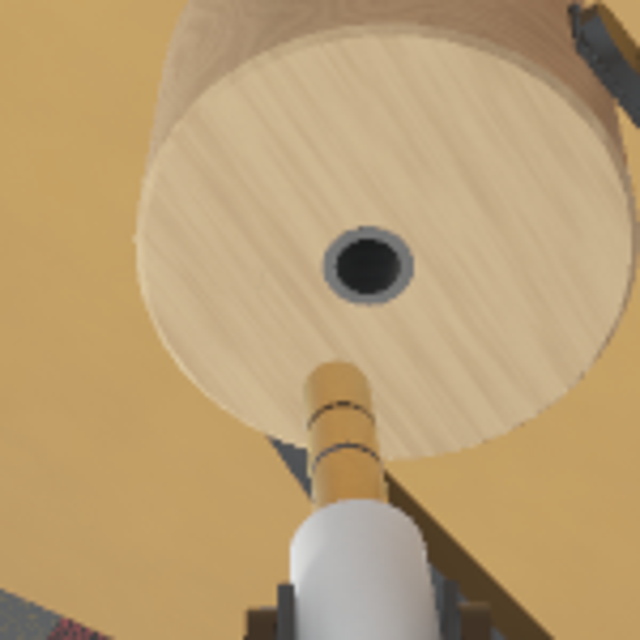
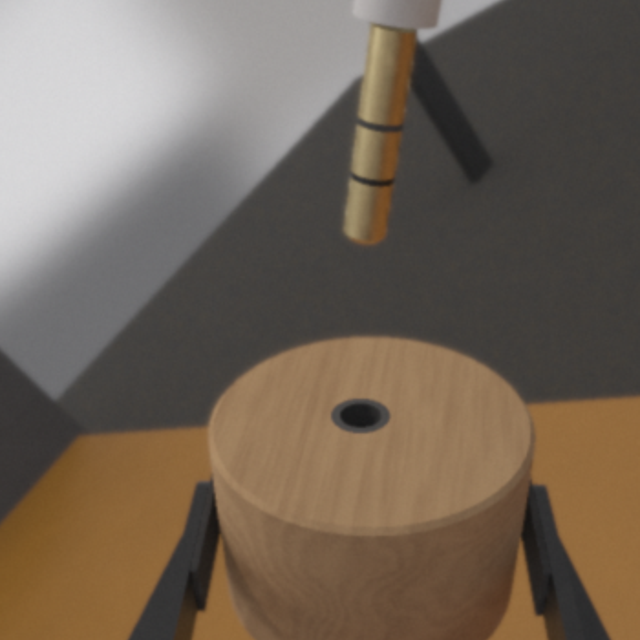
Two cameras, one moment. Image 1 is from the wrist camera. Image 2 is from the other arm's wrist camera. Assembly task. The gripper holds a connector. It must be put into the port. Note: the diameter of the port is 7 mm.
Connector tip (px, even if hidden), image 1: (335, 386)
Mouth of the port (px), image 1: (368, 266)
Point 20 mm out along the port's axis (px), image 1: (368, 373)
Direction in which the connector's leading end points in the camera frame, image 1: [-0.05, -0.53, 0.85]
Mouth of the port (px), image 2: (360, 415)
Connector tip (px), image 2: (363, 238)
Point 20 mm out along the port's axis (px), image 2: (360, 308)
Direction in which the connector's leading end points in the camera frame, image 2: [-0.13, 0.81, 0.58]
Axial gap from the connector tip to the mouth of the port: 28.8 mm
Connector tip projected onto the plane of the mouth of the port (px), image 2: (363, 396)
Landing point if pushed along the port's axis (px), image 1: (339, 229)

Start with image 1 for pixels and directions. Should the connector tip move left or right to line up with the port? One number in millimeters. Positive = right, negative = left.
3.1

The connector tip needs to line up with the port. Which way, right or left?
Right

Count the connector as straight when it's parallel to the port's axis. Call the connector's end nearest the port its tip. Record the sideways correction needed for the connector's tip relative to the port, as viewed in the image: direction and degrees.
Right, 4°

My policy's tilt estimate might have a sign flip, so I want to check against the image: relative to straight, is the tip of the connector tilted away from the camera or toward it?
The tip is tilted away from the camera.

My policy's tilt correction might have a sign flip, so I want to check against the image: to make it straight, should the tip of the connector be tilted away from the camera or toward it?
The tip should be tilted toward the camera.

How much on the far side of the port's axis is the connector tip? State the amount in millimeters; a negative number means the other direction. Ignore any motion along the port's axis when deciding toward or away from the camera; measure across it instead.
-4.5

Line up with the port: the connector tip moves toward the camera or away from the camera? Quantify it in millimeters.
Away, 4.5 mm
